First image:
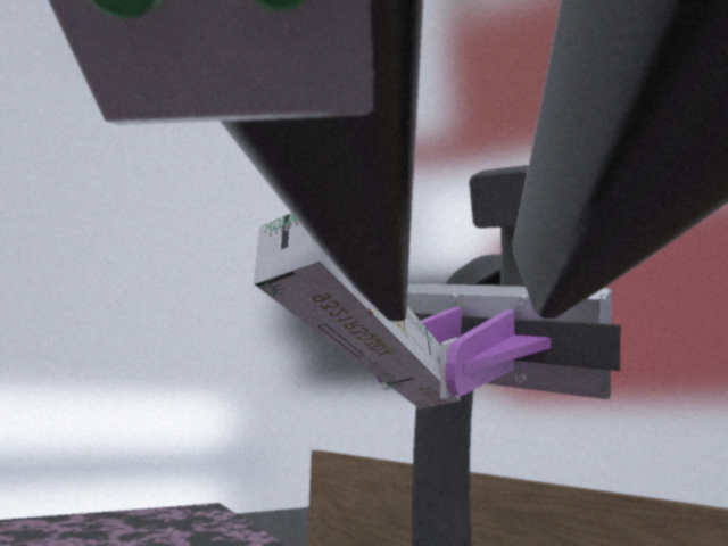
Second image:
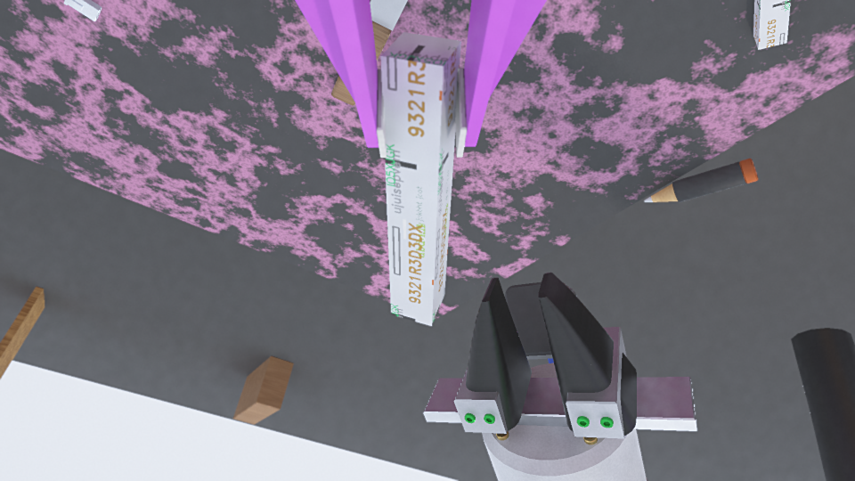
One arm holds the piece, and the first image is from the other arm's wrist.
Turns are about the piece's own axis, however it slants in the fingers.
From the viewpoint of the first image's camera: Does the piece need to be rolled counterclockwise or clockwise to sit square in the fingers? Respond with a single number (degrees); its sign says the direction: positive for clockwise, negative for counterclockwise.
19.5
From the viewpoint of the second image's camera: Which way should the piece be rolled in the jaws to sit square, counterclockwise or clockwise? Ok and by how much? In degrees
19.5° counterclockwise
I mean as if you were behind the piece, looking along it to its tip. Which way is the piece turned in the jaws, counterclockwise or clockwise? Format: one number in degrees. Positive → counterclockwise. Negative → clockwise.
-19.5
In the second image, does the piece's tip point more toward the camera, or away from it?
away
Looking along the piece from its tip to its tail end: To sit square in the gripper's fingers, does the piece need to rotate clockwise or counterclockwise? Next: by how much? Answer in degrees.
19.5° clockwise
